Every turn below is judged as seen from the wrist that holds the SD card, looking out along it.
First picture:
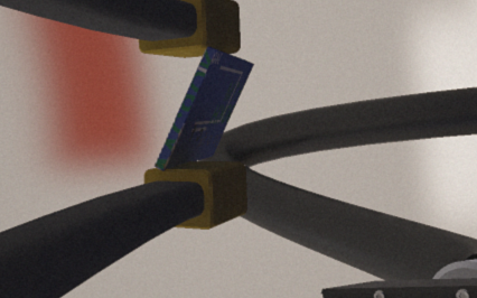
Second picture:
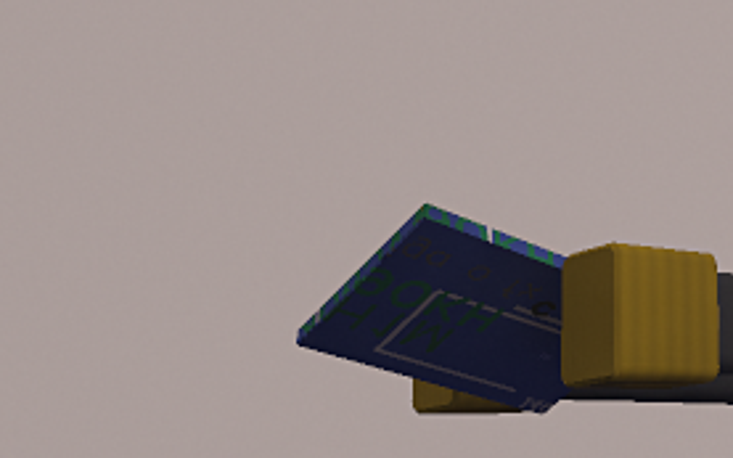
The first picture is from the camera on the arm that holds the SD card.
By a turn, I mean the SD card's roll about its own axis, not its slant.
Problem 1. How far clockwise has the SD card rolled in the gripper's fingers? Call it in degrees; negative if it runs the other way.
27
